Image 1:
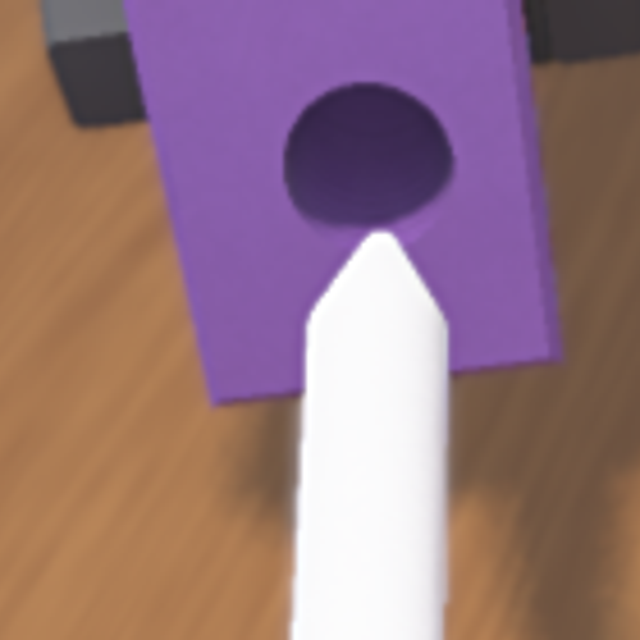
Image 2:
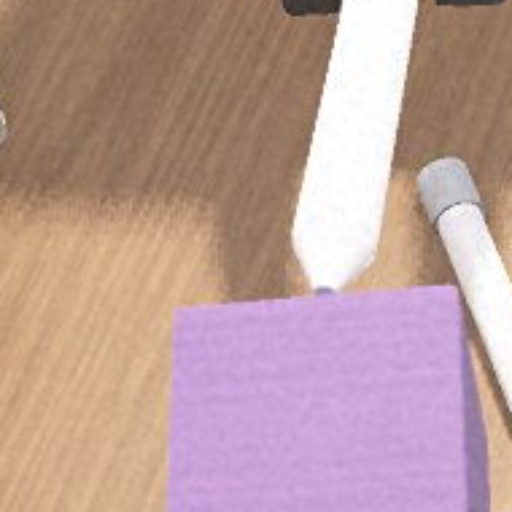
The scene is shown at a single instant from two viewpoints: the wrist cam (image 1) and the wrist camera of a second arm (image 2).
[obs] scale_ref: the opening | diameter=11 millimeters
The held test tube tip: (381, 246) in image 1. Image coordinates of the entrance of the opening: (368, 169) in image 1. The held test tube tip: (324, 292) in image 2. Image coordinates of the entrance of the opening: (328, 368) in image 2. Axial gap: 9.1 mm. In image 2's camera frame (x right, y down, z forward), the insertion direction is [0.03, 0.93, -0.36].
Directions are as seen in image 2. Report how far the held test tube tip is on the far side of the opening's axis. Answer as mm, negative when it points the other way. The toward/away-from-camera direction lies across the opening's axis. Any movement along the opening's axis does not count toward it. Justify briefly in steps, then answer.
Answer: Image 2: tip at (324, 292), opening at (328, 368)
Image 1: tip at (381, 246), opening at (368, 169)
Let g be the gap along the axis, d the offset away from image 2's camera, and s the offset to the right in image 2
s ≈ -0.4 mm
In image 2 it looks 7.1 mm out along the axis: 0.87 g - 0.5 d = 7.1
In image 1 it looks 4.5 mm out along the axis: 0.37 g + 0.87 d + 0.33 s = 4.5
Solving: g = 9.0 mm, d = 1.5 mm
Final answer: 1.5

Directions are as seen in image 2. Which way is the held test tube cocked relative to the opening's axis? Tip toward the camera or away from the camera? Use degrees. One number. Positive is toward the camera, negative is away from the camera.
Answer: 18

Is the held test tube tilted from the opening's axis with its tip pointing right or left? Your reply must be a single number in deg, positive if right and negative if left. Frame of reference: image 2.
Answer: -7

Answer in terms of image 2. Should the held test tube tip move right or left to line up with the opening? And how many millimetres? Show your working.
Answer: Tip at (324, 292), opening at (328, 368)
Gap along the axis ≈ 9.1 mm
Pushed straight in, it lands at (324, 375)
Its miss has a component of 4.0 px left
Scale that way ≈ 10.77 px/mm
Offset = 4.0 / 10.77 = 0.4 mm
Final answer: Right, 0.4 mm

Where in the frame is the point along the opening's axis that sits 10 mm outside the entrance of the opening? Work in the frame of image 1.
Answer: (367, 232)

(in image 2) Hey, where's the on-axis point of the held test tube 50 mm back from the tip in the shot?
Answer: (379, 13)

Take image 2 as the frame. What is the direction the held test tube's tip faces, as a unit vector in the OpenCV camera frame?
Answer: [-0.07, 0.77, -0.63]

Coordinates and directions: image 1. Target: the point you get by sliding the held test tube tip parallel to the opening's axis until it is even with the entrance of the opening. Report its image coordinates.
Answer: (382, 188)
